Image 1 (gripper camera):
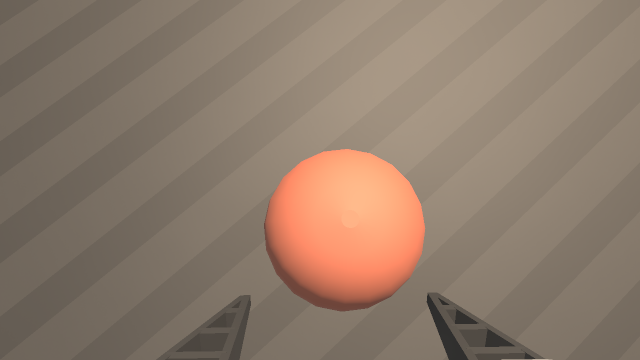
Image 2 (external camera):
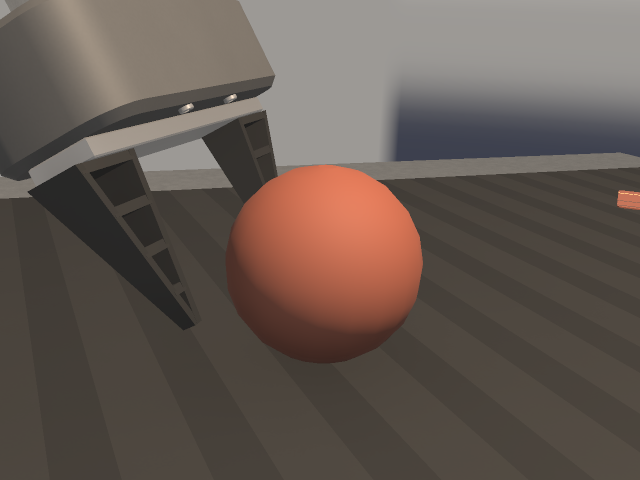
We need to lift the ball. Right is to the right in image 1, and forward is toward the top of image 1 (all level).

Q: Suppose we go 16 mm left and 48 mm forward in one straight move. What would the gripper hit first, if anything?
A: The ball
